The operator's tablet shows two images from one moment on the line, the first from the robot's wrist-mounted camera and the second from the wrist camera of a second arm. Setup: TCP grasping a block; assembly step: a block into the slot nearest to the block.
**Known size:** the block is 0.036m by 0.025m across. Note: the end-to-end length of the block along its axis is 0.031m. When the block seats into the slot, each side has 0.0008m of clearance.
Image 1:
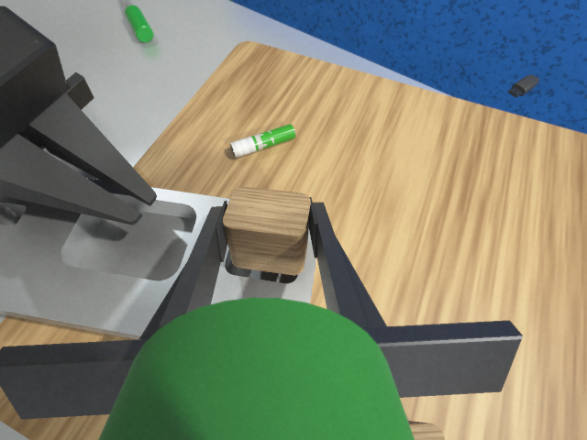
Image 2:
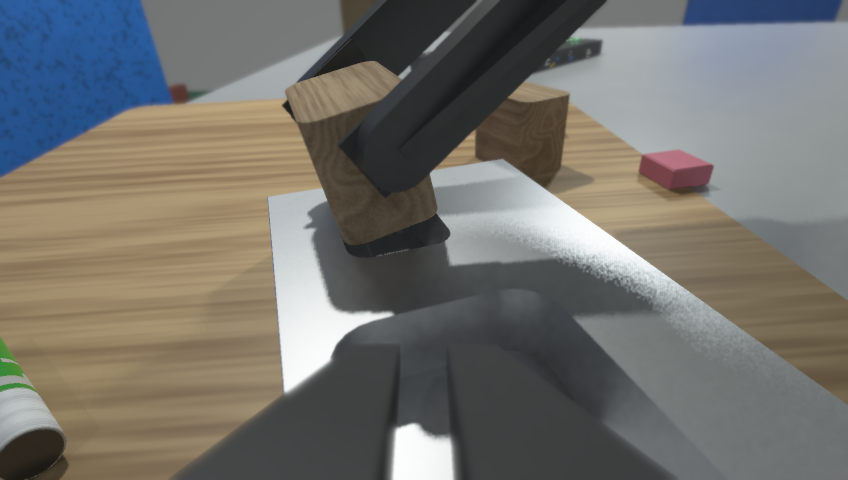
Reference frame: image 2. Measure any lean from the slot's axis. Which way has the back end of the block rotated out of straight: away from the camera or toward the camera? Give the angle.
Toward the camera, 4°
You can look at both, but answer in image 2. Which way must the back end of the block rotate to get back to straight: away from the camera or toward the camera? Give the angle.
Away from the camera, 4°
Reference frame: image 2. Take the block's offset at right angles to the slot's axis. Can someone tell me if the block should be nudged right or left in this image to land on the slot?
It should be nudged right.
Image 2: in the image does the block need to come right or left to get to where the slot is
right
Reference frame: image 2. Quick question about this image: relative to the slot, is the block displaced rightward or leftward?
It's displaced leftward.
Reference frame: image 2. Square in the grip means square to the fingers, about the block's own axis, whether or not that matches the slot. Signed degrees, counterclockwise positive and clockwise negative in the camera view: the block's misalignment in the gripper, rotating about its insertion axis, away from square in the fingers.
-12°
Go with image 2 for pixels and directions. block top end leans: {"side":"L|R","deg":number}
{"side":"L","deg":11}
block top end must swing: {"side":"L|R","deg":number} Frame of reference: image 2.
{"side":"R","deg":11}
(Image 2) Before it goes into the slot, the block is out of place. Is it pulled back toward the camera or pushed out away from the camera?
Pushed out
